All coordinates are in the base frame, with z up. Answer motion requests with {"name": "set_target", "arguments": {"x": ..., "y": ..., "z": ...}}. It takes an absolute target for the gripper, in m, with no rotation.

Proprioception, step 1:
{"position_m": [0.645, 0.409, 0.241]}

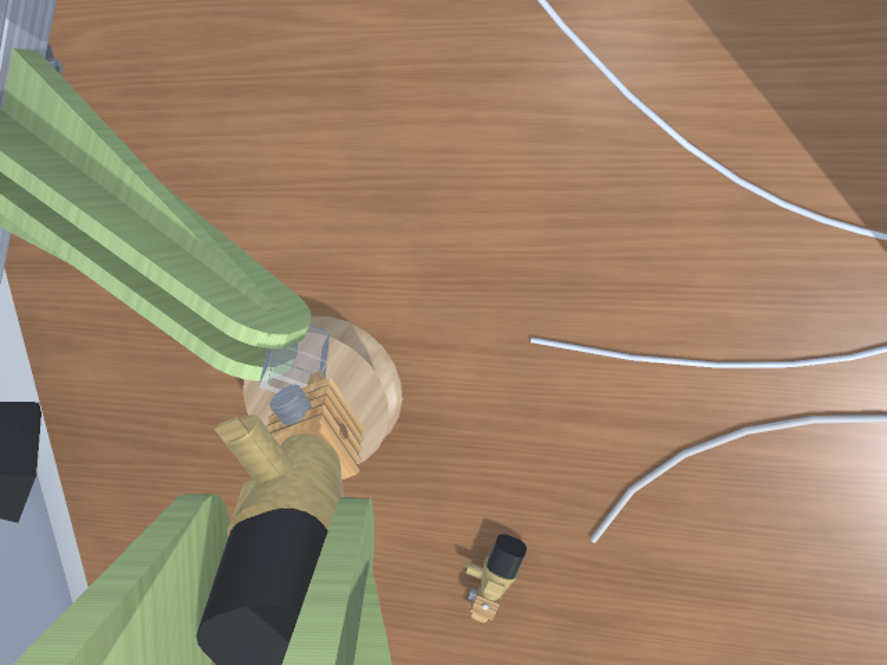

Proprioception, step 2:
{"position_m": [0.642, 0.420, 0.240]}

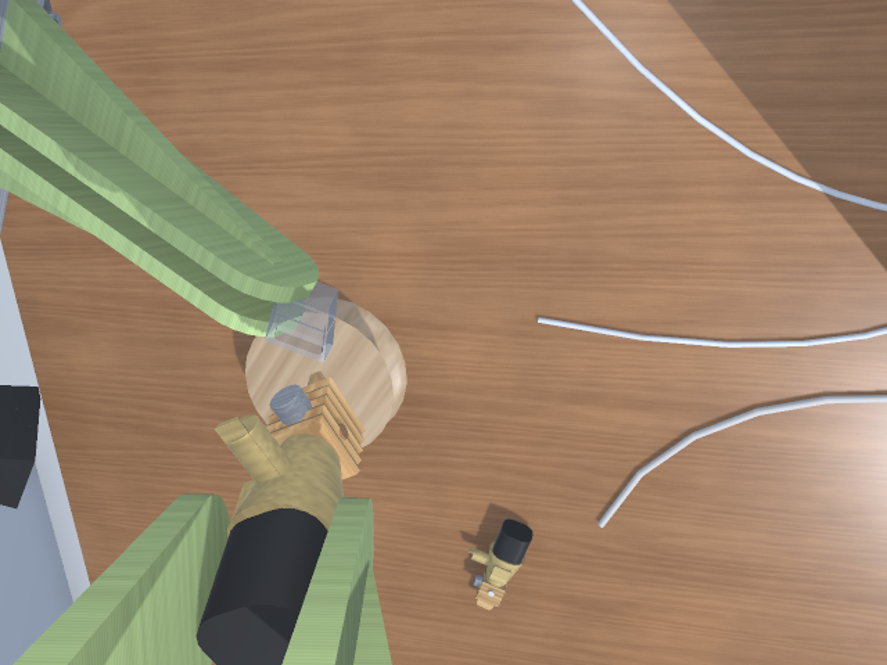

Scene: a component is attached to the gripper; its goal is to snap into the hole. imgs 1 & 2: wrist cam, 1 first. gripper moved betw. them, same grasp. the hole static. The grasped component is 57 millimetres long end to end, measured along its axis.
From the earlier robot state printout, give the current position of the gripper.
[0.642, 0.420, 0.240]

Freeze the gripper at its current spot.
{"name": "set_target", "arguments": {"x": 0.642, "y": 0.420, "z": 0.240}}

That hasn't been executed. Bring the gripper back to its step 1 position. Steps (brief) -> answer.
Now at [0.642, 0.420, 0.240]
Move by [0.003, -0.011, 0.001]
x: 0.642 + 0.003 = 0.645
y: 0.420 - 0.011 = 0.409
z: 0.240 + 0.001 = 0.241
Answer: {"name": "set_target", "arguments": {"x": 0.645, "y": 0.409, "z": 0.241}}
